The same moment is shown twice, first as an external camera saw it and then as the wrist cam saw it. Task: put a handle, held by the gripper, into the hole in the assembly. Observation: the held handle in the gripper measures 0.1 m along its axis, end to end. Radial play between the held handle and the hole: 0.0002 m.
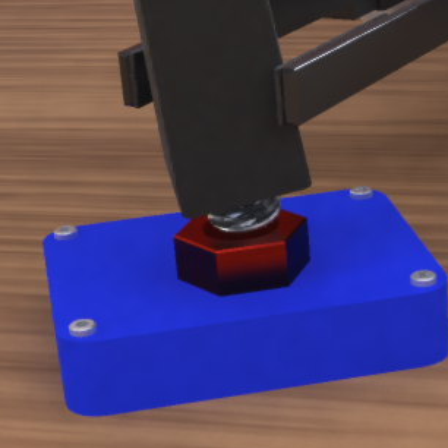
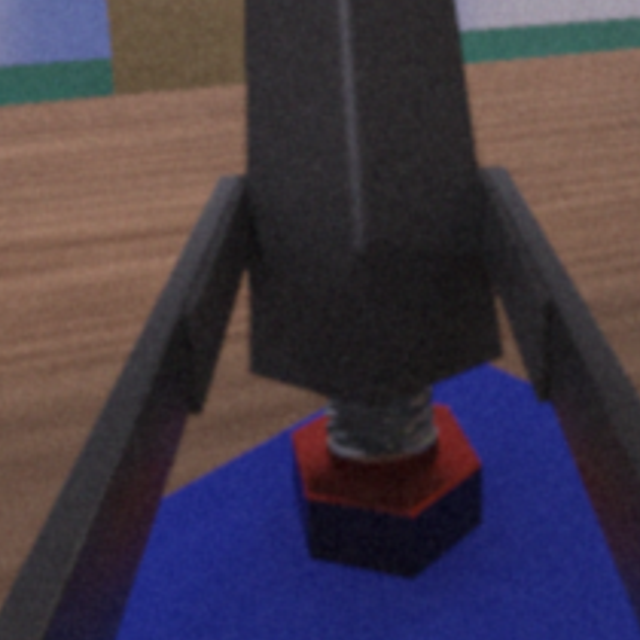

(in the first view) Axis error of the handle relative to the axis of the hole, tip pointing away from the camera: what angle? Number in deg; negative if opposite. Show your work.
If it were straight, the handle would be seen about 69° from end-on
It's seen about 57° from end-on
Its top leans 69 - 57 = 12° towards the camera, so its tip points away from the camera
Answer: 12
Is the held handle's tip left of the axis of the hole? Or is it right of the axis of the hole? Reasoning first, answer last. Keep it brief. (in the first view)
Tip at (245, 212), hole at (240, 225)
Gap along the axis ≈ 2.2 mm
Pushed straight in, it lands at (246, 222)
Its miss has a component of 6.0 px right
Scale that way ≈ 4.77 px/mm
Offset = 6.0 / 4.77 = 1.3 mm
Answer: right
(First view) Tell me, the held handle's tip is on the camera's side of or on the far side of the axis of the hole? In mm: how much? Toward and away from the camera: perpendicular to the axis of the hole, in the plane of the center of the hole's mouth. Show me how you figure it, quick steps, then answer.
The first view: tip at (245, 212), hole at (240, 225)
The second view: tip at (381, 440), hole at (383, 445)
Let g be the gap along the axis, d the offset away from the first view's camera, and s the offset to the right in the first view
s ≈ 1.3 mm
In the first view it looks 2.6 mm out along the axis: 0.93 g + 0.36 d = 2.6
In the second view it looks 0.8 mm out along the axis: 0.81 g - 0.47 d - 0.34 s = 0.8
Solving: g = 2.3 mm, d = 1.3 mm
Answer: far side, 1.3 mm
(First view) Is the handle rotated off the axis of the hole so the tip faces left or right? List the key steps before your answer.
Tip at (245, 212)
30 mm back along its center line: (218, 89)
If it were straight, that would be at (233, 74)
The difference has a component of 15.7 px left
At about 5.01 px/mm, that's 15.7 / 5.01 = 3.1 mm
Its top leans asin(3.1 / 30) = 6° that way, so its tip points right
Answer: right
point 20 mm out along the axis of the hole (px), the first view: (232, 134)
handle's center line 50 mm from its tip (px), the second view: (355, 87)
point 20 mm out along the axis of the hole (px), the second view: (379, 318)
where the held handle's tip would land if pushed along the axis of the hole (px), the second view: (381, 454)
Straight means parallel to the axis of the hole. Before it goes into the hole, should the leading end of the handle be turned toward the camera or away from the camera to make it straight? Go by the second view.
away
